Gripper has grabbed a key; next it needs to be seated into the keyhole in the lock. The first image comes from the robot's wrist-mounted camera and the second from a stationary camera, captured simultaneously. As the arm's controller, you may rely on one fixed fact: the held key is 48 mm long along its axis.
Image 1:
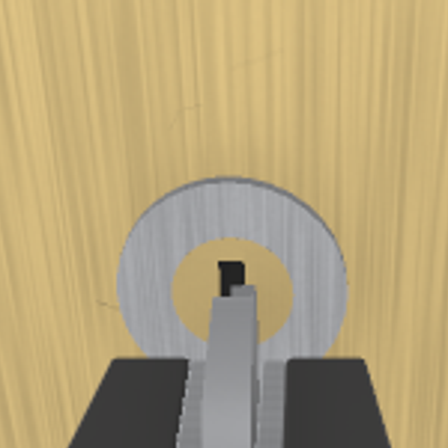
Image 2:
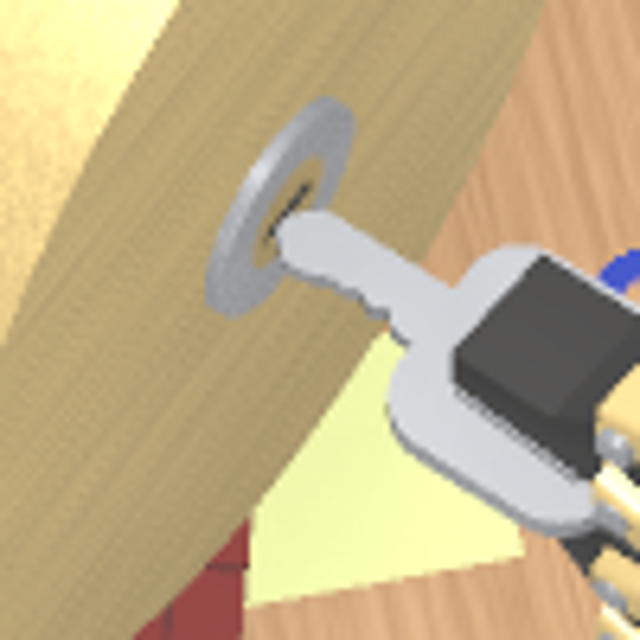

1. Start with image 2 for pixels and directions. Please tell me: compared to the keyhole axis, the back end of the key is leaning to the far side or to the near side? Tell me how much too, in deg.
far side, 1 deg
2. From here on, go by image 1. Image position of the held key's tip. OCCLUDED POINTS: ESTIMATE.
x=245, y=306
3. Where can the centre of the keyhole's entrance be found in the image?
x=232, y=294
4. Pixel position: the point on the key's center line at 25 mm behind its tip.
x=240, y=420
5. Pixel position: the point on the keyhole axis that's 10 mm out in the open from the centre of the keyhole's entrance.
x=227, y=333
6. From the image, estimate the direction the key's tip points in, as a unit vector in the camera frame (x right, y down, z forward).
[-0.04, -0.58, 0.81]
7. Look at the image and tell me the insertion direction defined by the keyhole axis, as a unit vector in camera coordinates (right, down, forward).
[-0.02, -0.57, 0.82]
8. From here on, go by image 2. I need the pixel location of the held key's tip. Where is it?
x=282, y=228
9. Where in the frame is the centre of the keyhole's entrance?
x=287, y=211
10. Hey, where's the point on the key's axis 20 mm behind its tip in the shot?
x=430, y=321
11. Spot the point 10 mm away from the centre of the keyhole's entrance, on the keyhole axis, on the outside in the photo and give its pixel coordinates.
x=362, y=256
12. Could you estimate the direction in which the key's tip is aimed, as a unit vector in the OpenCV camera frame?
[-0.81, -0.45, 0.38]
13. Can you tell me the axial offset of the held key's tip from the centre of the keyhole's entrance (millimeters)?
0 mm
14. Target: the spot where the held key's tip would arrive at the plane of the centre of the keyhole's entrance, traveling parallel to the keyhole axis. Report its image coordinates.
x=280, y=227
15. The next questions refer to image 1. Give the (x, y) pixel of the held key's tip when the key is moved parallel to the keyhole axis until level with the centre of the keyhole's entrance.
x=245, y=305
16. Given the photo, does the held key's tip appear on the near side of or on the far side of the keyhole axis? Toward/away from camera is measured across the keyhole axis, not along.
far side
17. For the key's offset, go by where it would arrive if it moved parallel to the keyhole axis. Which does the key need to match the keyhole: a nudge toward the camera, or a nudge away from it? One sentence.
It needs a nudge toward the camera.
